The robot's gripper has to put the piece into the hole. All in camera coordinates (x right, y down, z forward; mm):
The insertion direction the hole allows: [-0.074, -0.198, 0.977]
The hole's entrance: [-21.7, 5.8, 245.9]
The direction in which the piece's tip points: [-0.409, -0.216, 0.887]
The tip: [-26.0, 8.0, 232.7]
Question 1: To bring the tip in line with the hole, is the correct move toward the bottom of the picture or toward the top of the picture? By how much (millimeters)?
0.5 mm down
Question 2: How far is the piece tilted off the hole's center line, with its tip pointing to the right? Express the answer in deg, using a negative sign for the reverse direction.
-19.9
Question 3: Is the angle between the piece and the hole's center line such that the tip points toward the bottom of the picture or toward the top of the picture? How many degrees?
2.1° up
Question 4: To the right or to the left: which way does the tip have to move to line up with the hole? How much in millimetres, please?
5.2 mm right
